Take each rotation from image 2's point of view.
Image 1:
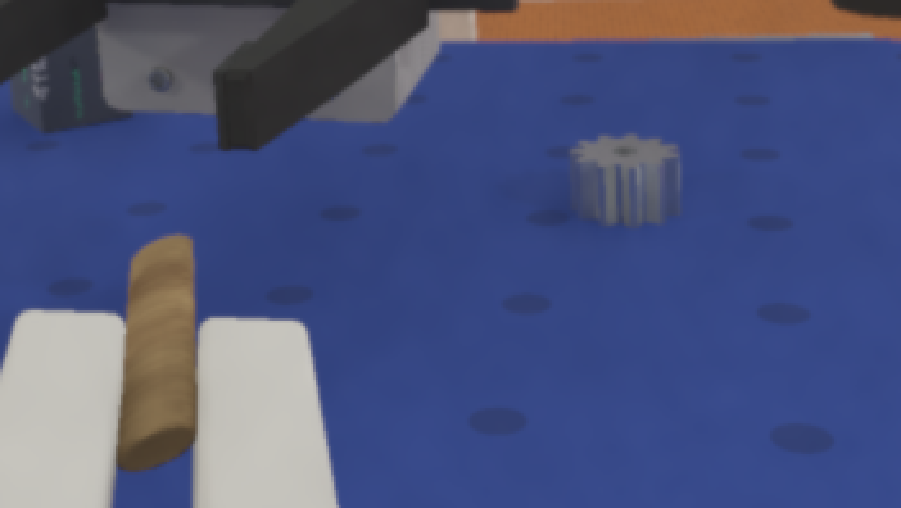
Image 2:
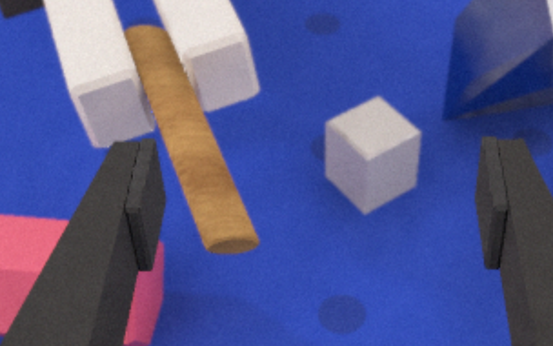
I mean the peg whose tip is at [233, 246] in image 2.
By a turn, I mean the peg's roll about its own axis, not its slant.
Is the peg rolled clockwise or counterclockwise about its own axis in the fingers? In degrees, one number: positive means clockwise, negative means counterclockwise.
27

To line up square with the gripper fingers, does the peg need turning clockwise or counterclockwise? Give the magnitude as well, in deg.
counterclockwise, 27°

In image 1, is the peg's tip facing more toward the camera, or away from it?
away
